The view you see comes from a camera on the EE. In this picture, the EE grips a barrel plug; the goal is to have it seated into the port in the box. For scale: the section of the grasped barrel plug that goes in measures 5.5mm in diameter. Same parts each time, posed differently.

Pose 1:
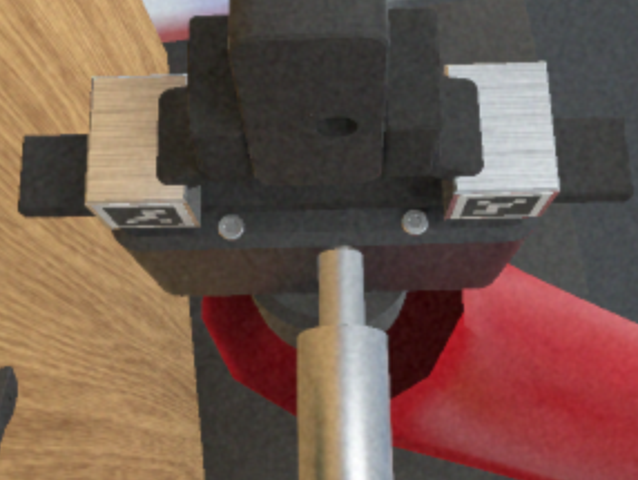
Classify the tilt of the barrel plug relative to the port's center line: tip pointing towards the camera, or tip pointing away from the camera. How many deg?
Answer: 1° away

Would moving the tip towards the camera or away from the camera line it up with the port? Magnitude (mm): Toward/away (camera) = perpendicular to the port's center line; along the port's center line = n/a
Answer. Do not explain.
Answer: 3.8 mm away
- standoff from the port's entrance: 19.3 mm

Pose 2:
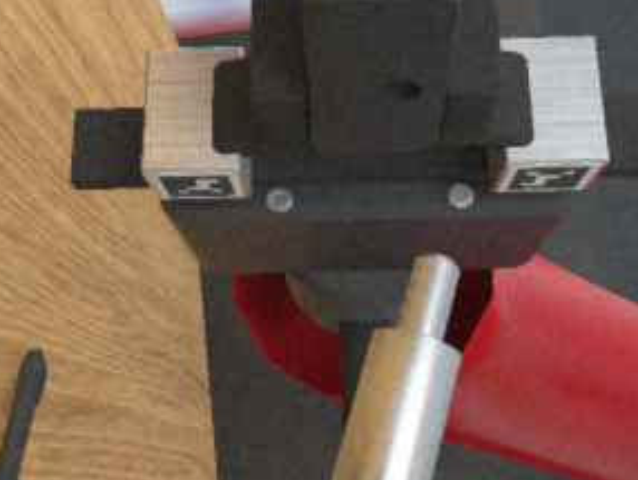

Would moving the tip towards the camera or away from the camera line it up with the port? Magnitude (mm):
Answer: 5.4 mm away
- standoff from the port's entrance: 26.8 mm

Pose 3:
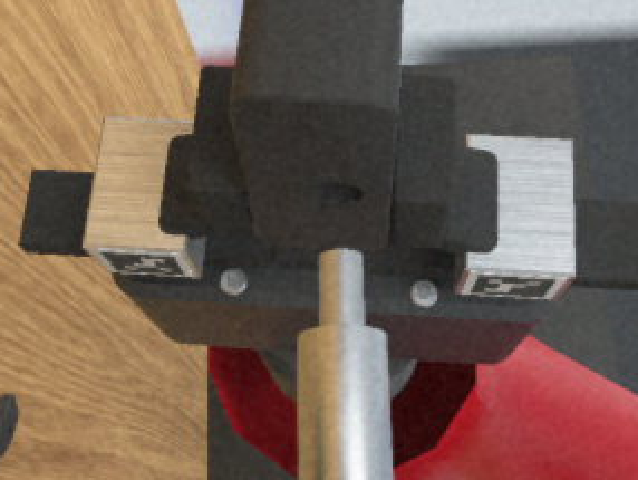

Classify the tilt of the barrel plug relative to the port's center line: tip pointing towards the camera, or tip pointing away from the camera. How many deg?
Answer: 1° towards

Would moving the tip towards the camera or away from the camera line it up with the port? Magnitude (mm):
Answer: 2.0 mm away
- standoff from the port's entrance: 8.9 mm

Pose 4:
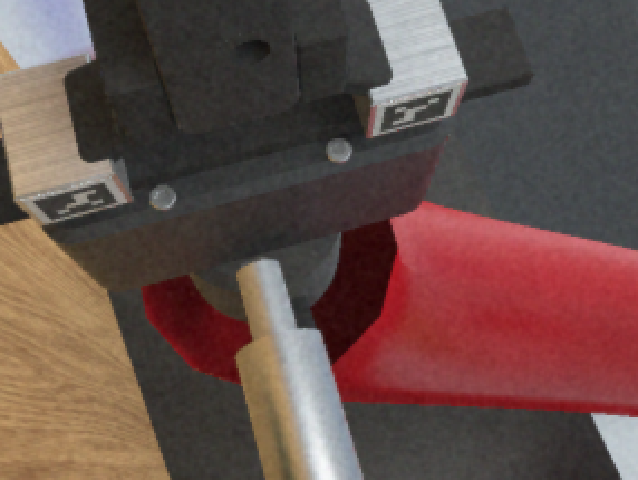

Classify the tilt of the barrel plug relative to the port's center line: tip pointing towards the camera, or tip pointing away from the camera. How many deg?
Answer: 2° away
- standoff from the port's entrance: 30.1 mm

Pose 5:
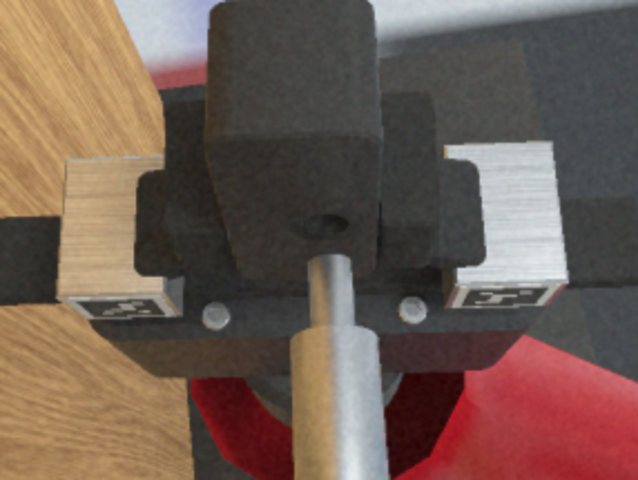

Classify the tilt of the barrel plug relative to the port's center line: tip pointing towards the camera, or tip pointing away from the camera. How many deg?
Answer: 3° away

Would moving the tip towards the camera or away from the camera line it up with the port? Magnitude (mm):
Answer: 3.7 mm towards
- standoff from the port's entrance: 2.9 mm

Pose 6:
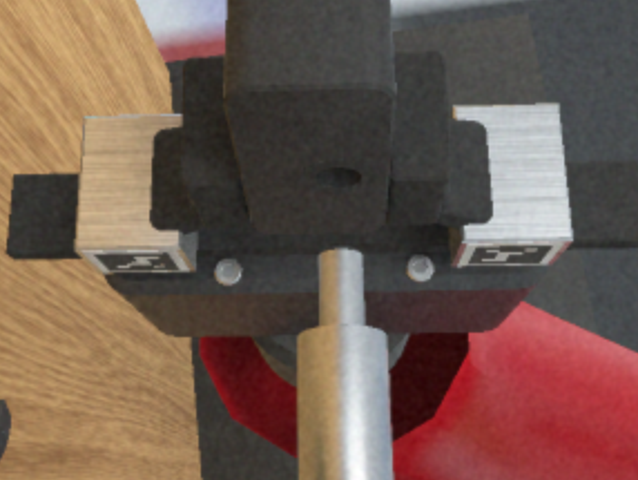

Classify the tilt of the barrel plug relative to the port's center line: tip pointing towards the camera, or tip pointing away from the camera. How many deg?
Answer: 0°

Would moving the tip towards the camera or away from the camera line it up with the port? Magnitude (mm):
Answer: 0.0 mm
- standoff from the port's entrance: 10.0 mm

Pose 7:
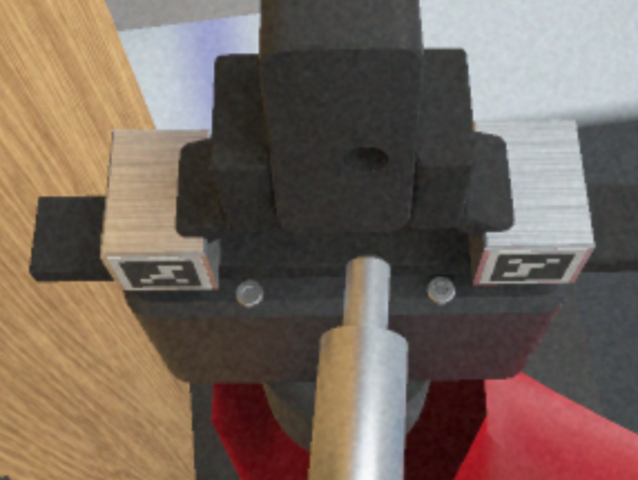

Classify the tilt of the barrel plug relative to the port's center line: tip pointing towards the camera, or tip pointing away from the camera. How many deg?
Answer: 1° towards

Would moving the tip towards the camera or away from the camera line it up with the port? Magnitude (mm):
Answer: 3.9 mm towards
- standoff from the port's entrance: 13.0 mm

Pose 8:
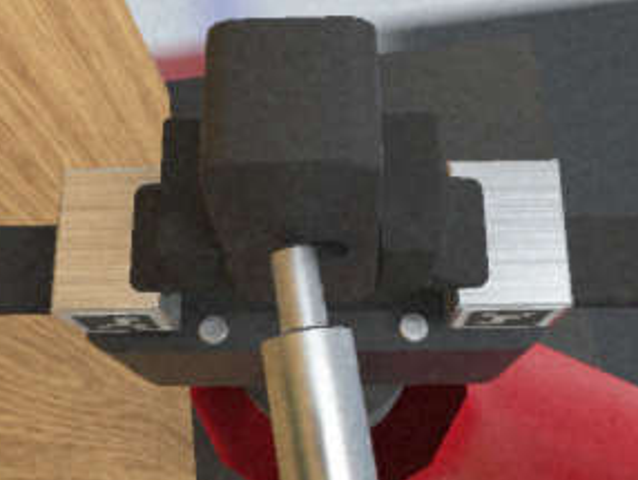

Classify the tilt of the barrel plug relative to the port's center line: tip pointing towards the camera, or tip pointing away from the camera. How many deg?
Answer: 8° towards

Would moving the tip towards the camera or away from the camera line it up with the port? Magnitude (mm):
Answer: 2.1 mm away
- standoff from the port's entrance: 0.5 mm
